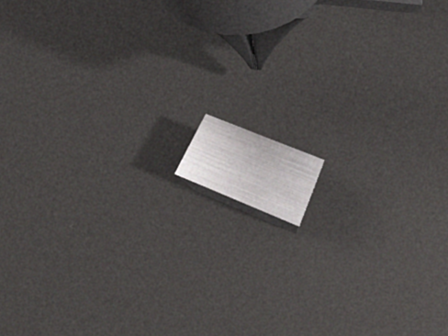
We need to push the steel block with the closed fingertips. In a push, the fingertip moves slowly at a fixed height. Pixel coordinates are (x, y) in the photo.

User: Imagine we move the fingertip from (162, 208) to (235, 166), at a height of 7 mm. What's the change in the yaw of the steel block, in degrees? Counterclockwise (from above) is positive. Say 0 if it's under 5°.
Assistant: -43
